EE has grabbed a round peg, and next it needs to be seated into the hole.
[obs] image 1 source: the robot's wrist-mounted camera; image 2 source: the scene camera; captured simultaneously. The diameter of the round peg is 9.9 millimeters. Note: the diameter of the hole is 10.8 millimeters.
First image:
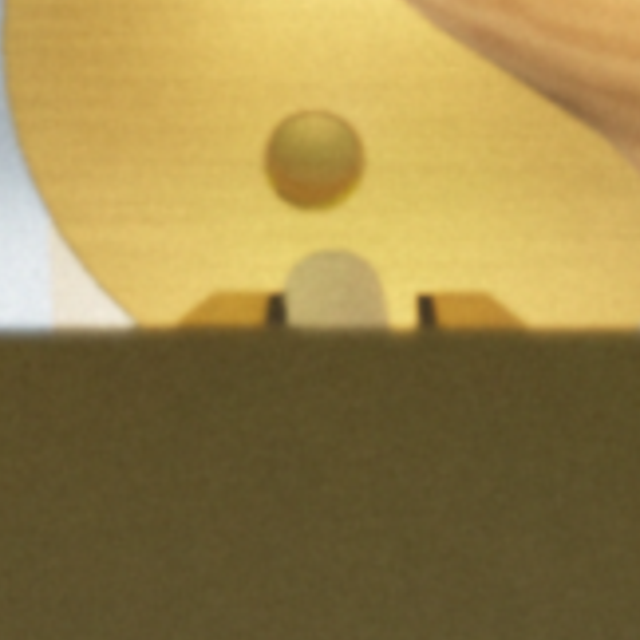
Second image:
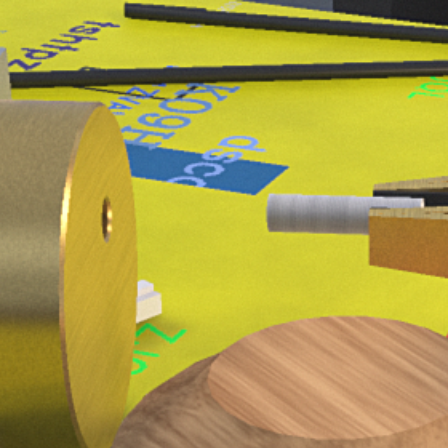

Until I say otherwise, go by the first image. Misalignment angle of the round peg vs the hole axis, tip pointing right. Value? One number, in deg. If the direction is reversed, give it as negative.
-3.1
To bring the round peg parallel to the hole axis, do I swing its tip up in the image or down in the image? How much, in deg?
Down, 0.9°
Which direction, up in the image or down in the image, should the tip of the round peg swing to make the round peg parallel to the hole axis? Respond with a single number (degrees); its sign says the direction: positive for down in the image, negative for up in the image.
+0.9
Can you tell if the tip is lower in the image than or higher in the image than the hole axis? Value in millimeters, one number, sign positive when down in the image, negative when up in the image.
+4.0
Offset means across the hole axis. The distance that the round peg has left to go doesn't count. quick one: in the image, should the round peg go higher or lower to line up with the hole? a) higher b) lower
a
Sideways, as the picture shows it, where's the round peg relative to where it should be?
Too far right
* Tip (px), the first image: (332, 298)
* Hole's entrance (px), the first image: (314, 161)
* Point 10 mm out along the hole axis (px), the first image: (312, 180)
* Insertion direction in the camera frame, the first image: [-0.01, -0.31, 0.95]
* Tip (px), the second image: (269, 212)
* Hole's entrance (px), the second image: (106, 219)
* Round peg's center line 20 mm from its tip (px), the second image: (346, 215)
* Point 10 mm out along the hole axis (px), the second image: (145, 220)
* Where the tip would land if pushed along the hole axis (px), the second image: (103, 209)
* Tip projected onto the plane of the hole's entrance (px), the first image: (336, 193)
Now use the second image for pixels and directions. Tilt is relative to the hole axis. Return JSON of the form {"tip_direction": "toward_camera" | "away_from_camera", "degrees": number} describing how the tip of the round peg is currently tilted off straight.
{"tip_direction": "away_from_camera", "degrees": 3.2}
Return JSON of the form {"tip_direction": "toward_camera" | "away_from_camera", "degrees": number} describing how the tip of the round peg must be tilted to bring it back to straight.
{"tip_direction": "toward_camera", "degrees": 3.2}
